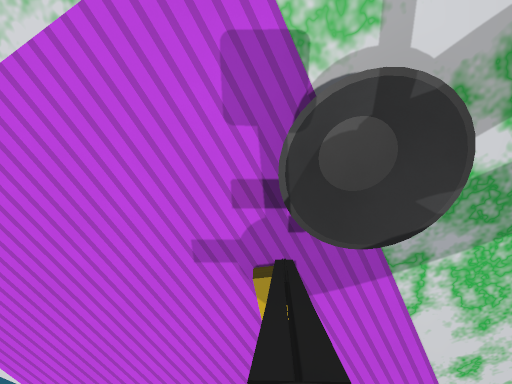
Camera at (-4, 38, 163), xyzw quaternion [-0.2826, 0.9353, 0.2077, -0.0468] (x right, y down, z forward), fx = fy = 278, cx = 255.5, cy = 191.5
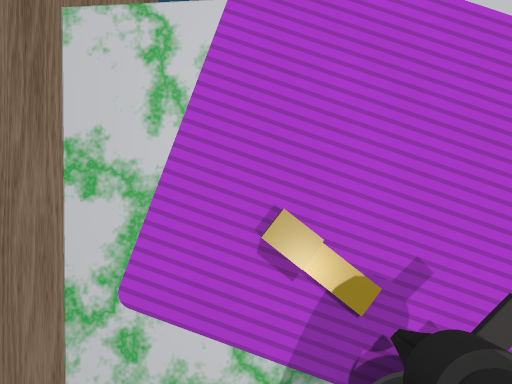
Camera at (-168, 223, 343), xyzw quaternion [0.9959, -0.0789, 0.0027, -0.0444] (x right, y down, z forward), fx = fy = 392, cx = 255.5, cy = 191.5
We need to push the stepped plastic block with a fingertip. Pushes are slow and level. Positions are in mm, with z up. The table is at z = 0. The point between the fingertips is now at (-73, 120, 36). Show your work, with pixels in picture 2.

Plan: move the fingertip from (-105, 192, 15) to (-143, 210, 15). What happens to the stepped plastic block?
Center of mass: (305, 250)
Path: (336, 251) to (288, 237)
Looking along the push, its line passes 6 mm right of the center of mass.
Pushing on the right turns it counterclockwise.
Answer: It slides, and turns counterclockwise by about 15° (seen from above).
